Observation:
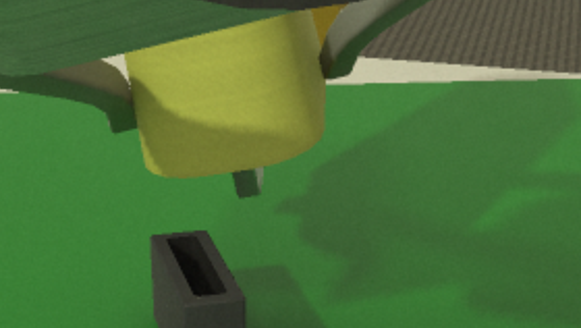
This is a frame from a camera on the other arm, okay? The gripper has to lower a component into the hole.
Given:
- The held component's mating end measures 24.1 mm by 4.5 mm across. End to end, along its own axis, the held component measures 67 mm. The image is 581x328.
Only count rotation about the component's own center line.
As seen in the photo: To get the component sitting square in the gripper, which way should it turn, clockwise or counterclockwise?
counterclockwise
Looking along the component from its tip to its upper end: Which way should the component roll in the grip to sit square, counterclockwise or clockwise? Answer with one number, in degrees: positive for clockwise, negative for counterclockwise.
14
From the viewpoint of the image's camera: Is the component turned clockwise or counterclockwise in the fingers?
clockwise
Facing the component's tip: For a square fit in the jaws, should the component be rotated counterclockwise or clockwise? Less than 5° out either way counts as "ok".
clockwise
